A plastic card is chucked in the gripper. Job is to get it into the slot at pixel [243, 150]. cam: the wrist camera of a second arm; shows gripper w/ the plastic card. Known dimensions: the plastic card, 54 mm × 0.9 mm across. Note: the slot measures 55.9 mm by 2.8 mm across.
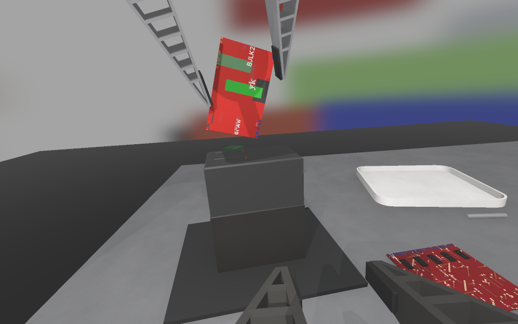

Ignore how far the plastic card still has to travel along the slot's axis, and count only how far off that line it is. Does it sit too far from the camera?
Yes.

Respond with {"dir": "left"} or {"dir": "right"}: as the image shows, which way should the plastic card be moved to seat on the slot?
{"dir": "right"}

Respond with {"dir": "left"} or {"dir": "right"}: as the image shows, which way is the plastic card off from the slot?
{"dir": "left"}

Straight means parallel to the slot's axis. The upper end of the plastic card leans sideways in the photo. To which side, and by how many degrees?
Right, 16°

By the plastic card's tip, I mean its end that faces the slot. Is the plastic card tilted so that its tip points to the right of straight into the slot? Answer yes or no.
no
